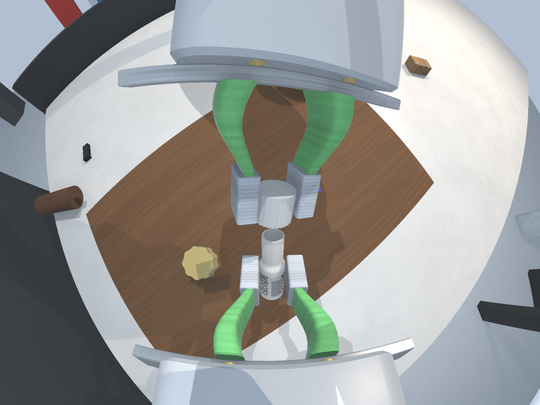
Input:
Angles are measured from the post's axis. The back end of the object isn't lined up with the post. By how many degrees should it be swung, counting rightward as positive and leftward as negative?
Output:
-5°

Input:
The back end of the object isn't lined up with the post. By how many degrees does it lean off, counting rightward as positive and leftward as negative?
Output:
+5°
